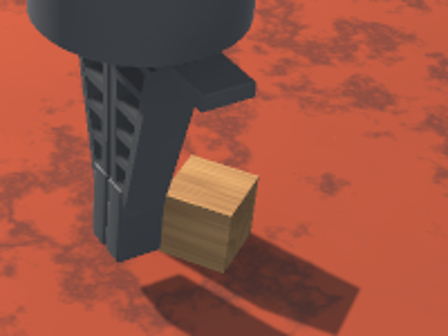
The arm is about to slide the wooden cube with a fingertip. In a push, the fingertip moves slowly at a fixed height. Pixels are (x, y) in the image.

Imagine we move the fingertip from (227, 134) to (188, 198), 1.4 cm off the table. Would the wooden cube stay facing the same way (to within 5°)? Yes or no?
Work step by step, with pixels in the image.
In the image, it goes mostly down.
The center of mass is at (207, 213).
The push's line passes left of the center of mass.
Pushing down, left of the center of mass, turns it counterclockwise.
Answer: No
